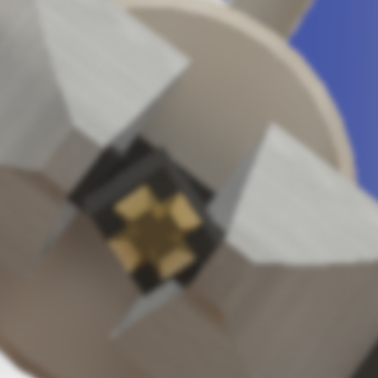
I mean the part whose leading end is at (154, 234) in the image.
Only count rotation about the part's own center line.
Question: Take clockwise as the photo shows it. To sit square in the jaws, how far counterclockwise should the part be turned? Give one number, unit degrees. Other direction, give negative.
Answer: 19
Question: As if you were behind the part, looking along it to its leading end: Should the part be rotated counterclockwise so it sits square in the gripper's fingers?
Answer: No
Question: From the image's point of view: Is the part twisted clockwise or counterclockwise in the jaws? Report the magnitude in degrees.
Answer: 19° clockwise
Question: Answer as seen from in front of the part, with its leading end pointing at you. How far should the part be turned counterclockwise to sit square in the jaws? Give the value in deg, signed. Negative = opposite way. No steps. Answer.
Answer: 19
